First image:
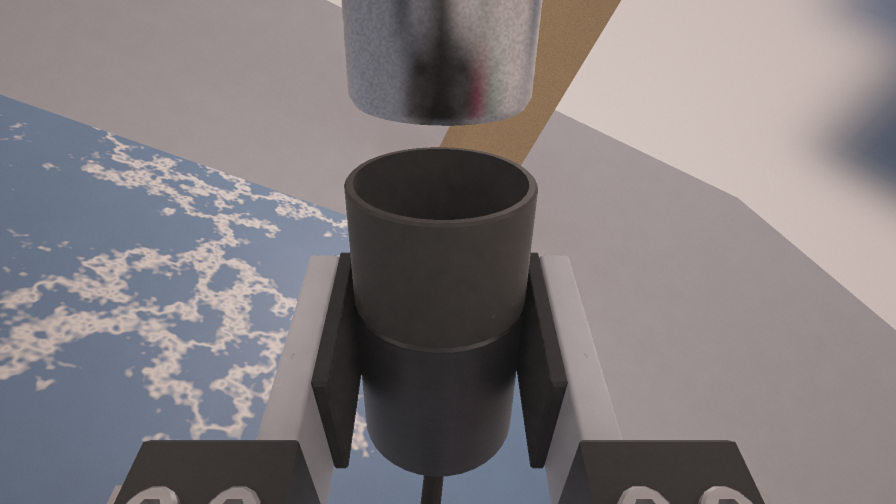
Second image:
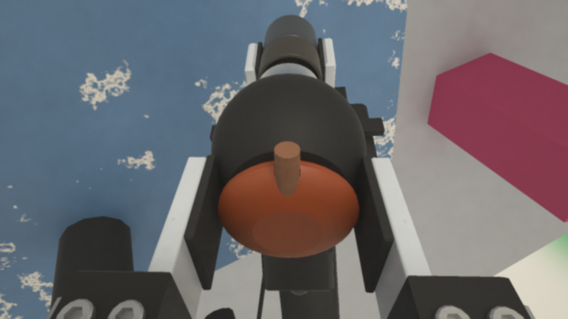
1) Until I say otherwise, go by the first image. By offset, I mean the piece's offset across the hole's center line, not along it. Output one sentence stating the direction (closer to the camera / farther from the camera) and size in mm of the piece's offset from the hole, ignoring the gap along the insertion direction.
The piece is 3.3 mm farther from the camera.
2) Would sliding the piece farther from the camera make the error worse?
Yes
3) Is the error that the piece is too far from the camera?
Yes
